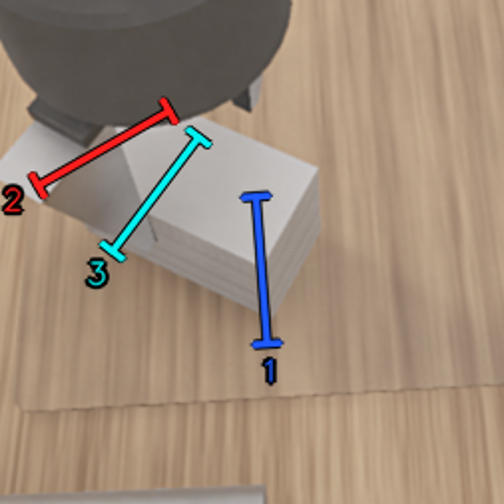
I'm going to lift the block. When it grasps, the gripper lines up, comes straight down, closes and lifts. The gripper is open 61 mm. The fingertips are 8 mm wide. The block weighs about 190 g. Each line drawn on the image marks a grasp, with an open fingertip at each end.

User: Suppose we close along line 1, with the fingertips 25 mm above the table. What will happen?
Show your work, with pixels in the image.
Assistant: Open fingertips: [256, 196] and [267, 343]
Way in: a finger hits the block at [238, 159].
Answer: A finger hits the block on the way in.
